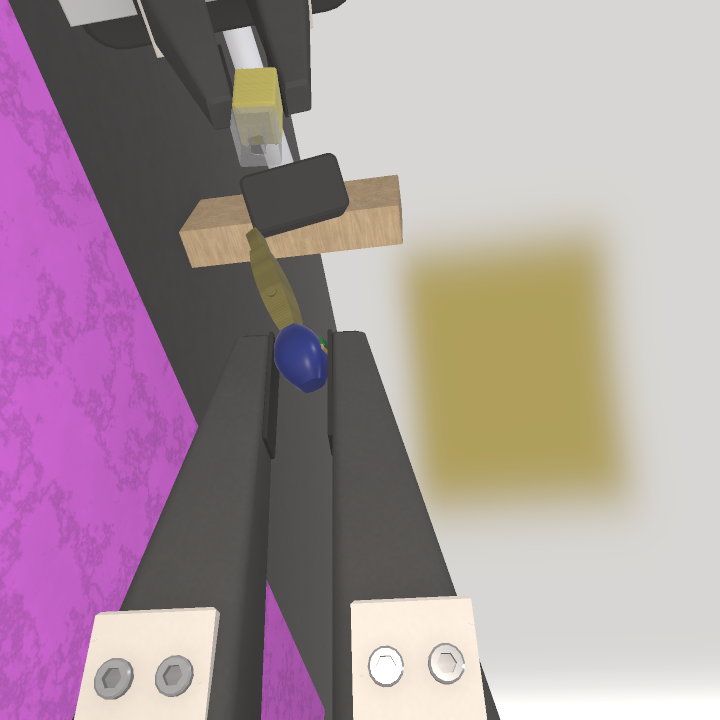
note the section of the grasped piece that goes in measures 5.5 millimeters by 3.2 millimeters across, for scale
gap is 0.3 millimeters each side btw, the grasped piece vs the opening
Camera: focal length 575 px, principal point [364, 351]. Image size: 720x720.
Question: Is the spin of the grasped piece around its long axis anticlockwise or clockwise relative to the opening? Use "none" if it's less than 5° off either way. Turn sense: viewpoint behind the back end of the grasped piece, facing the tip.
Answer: anticlockwise

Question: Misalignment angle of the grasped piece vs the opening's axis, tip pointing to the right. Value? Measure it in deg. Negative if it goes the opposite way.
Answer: -18

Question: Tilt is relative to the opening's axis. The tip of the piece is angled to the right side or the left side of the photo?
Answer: It is angled to the left side.

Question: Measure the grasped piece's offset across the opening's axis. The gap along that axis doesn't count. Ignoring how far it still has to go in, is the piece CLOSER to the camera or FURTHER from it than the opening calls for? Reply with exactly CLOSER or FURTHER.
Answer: FURTHER

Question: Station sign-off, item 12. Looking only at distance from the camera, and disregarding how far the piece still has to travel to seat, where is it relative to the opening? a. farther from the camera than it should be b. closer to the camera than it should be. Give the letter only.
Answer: a
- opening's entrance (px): [256, 145]
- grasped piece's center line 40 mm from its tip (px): [309, 375]
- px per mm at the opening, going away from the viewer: 3.1
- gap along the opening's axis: 27.5 mm
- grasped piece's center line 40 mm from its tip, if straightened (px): [247, 386]
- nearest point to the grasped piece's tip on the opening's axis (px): [252, 226]
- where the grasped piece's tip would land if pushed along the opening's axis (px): [258, 155]
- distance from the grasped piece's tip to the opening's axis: 3.2 mm
